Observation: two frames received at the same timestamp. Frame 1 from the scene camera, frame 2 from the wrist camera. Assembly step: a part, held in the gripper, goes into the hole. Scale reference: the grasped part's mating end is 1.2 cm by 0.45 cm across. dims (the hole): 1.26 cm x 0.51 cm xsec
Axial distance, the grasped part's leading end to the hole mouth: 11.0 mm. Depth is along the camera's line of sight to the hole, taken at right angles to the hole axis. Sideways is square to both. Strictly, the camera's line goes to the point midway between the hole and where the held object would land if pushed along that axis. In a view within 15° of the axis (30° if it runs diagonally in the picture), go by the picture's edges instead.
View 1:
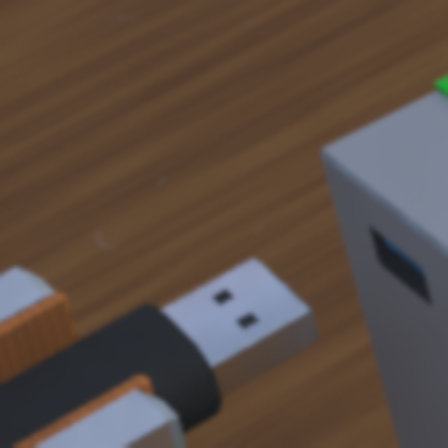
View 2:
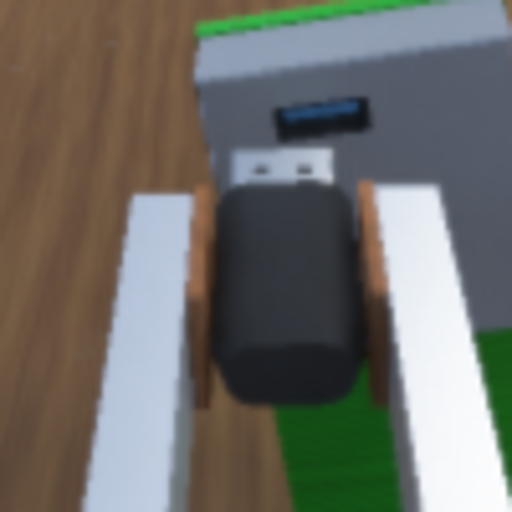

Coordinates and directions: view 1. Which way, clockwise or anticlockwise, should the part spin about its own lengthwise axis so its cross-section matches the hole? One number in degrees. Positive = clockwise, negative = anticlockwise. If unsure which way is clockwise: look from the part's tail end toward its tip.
-8
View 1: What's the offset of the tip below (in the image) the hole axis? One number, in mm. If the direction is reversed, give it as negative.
-2.6
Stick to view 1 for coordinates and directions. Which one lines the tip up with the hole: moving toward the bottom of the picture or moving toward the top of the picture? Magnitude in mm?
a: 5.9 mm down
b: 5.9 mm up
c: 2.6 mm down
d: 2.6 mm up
c
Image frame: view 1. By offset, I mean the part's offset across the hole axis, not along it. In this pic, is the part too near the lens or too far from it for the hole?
Too far
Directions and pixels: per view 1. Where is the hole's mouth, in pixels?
(400, 265)
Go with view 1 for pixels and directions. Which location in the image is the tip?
(286, 298)
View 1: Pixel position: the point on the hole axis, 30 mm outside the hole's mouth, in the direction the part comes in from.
(140, 403)
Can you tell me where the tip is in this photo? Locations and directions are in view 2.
(282, 164)
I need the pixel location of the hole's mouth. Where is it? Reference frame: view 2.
(322, 119)
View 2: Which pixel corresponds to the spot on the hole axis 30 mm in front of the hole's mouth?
(323, 235)
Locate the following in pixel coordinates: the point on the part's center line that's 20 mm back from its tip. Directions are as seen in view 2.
(285, 248)
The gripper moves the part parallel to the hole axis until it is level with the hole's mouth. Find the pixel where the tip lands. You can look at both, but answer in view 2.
(284, 126)
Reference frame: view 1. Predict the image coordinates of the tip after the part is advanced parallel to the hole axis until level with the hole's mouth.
(379, 249)
